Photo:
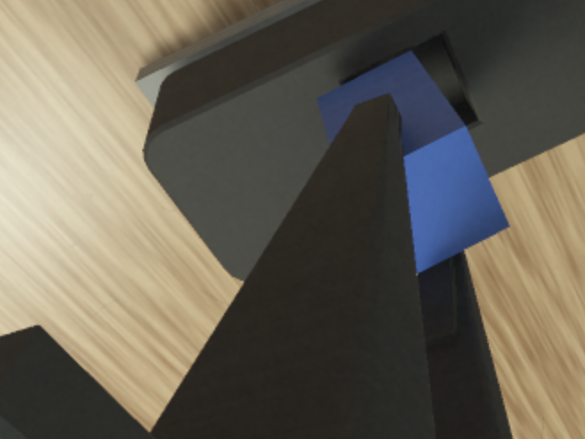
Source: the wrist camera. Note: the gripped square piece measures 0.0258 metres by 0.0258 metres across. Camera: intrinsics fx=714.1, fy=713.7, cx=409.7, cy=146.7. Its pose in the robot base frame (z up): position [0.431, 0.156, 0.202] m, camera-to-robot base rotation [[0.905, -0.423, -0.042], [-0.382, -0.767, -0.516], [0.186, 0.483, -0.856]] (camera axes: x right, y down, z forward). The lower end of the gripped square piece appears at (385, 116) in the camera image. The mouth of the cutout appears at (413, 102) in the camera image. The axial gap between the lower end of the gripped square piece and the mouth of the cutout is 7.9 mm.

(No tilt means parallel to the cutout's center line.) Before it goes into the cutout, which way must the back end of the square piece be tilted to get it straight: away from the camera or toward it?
The back end must be tilted 3° away from the camera.
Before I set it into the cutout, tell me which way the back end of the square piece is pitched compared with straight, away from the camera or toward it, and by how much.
Toward the camera by 3°
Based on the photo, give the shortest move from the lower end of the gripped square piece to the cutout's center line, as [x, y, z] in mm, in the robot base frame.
[7.9, -3.9, 0.0]
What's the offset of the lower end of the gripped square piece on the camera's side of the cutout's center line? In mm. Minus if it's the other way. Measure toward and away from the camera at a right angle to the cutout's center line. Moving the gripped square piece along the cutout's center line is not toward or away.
3
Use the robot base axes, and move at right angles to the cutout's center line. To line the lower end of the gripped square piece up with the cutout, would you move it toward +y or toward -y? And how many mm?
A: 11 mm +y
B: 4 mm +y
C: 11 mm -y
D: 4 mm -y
D
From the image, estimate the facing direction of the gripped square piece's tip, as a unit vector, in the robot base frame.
[-0.06, -0.04, -1.00]
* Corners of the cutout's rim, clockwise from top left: (343, 82), (442, 34), (479, 121), (387, 164)
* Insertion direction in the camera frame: [-0.19, -0.48, 0.86]
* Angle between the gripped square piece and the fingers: 16 deg
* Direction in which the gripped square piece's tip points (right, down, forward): [-0.22, -0.43, 0.88]
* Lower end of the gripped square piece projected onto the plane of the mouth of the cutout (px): (380, 103)
